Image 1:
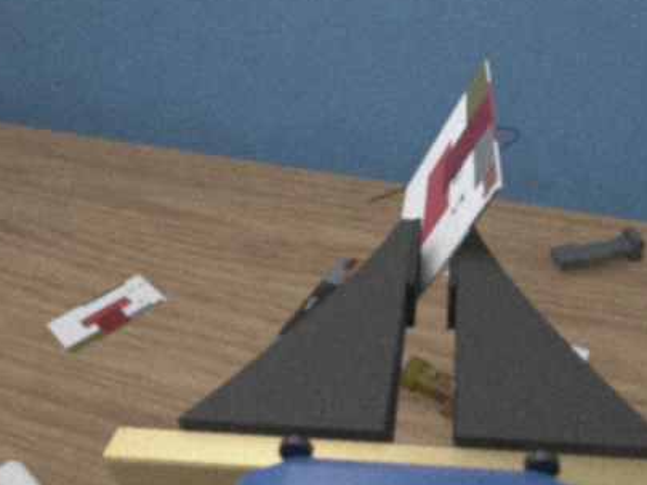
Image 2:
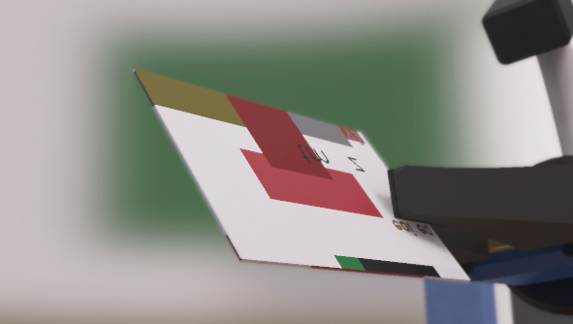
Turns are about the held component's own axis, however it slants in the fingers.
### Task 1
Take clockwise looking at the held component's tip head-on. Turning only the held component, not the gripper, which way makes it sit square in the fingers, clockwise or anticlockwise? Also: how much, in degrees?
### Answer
clockwise, 28°

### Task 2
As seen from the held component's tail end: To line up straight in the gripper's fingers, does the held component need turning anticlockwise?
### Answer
yes

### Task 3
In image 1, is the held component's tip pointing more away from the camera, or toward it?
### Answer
away
